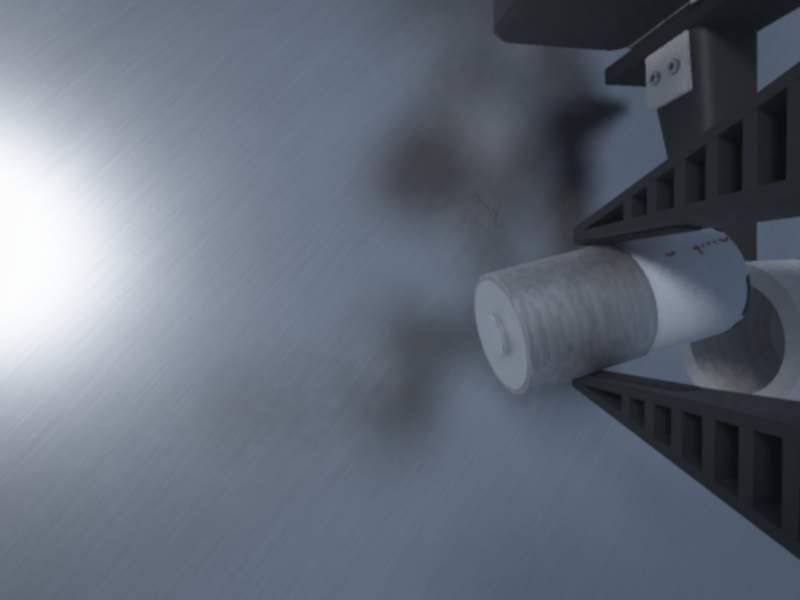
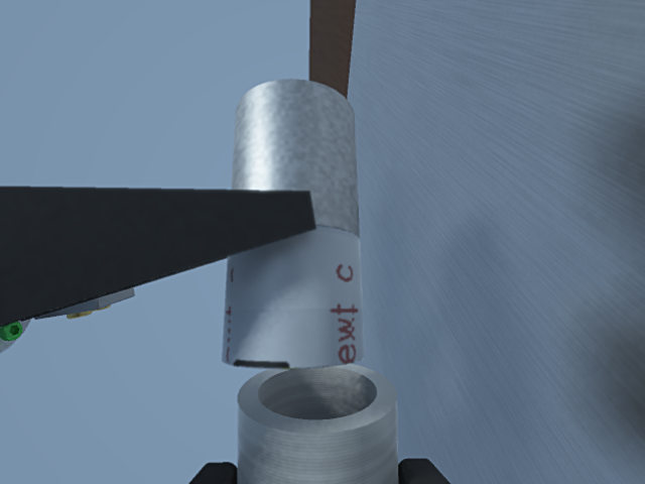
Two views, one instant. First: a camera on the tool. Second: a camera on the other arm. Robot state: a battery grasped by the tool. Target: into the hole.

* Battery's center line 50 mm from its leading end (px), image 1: (498, 334)
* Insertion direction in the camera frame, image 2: [0.01, 1.00, -0.03]
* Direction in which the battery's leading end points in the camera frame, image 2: [0.01, 0.97, -0.23]
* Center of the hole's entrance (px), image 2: (317, 388)
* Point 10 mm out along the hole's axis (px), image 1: (695, 340)
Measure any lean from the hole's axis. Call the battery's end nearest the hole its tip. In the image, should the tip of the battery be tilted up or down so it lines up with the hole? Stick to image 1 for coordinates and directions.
down
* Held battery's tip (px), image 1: (700, 277)
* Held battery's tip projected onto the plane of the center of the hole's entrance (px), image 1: (744, 275)
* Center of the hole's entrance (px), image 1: (731, 337)
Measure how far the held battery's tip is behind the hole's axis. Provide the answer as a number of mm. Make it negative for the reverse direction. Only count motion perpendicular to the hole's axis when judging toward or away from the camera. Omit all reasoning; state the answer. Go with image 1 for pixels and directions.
-5.1
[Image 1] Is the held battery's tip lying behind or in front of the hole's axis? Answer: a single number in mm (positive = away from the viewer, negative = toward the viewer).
-5.1
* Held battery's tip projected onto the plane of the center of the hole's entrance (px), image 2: (294, 423)
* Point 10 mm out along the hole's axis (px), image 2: (317, 344)
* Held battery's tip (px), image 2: (294, 358)
